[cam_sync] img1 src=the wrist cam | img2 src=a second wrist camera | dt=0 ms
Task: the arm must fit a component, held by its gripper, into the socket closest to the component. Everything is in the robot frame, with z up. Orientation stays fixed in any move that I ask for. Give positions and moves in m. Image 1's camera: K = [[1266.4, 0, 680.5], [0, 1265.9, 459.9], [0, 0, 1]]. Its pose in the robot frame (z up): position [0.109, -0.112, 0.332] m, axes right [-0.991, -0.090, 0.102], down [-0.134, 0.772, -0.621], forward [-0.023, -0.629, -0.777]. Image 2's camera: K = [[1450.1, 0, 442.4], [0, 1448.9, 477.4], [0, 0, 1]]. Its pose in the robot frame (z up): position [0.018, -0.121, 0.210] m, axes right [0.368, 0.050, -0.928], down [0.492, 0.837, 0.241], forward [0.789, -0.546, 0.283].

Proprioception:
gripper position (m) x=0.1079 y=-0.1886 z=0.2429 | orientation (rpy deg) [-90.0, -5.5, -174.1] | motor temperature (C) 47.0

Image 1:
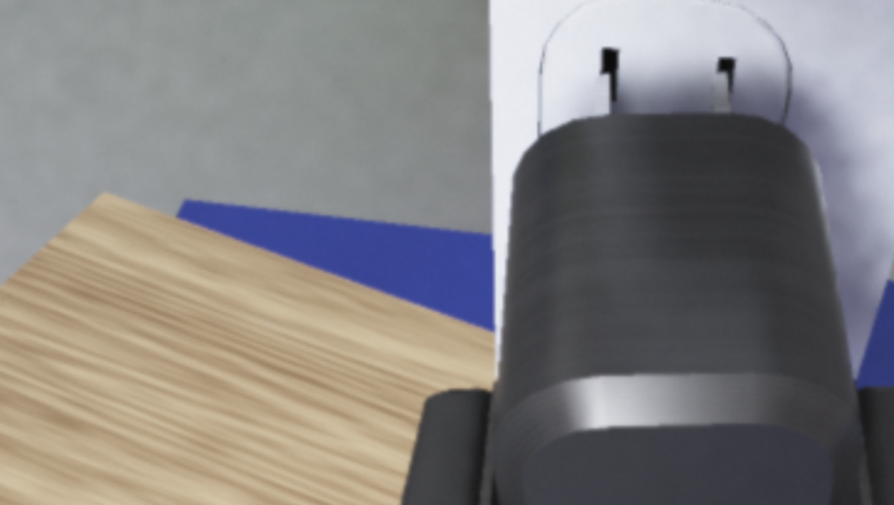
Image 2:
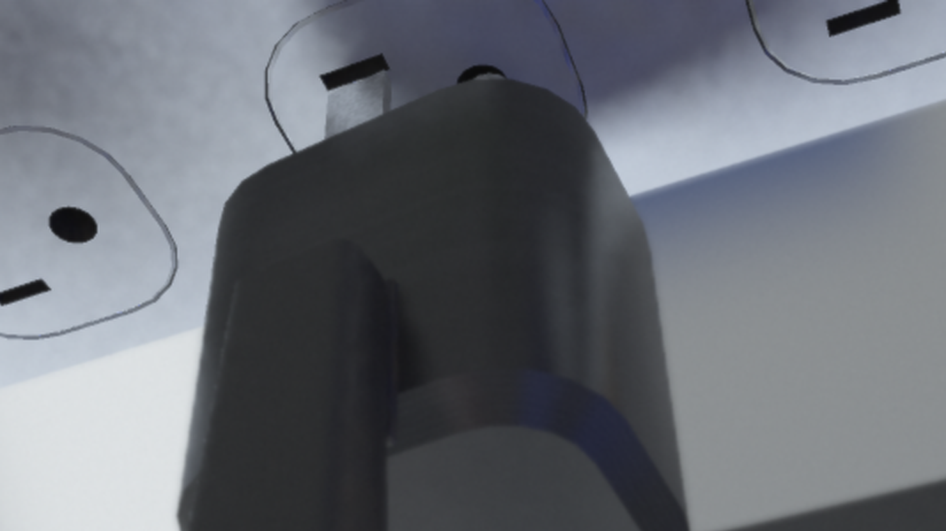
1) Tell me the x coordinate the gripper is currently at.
0.1079 m
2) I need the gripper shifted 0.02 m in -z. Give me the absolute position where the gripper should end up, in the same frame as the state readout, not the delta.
x=0.1079 y=-0.1886 z=0.2229
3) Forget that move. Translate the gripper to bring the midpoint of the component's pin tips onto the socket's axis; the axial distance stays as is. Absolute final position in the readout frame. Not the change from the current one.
x=0.1079 y=-0.1886 z=0.2438
